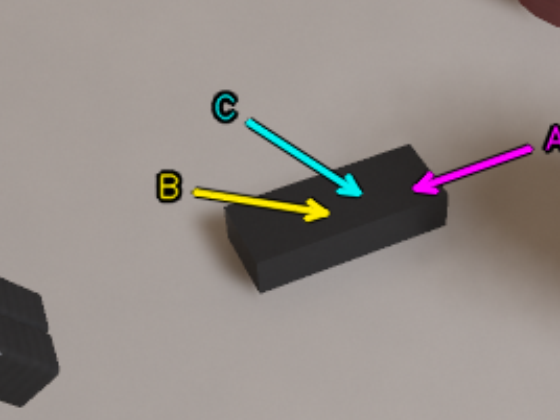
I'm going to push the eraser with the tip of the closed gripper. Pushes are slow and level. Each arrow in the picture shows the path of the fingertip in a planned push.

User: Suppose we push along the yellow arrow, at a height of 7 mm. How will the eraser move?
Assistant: It slides, and turns counterclockwise by about 35° (seen from above).
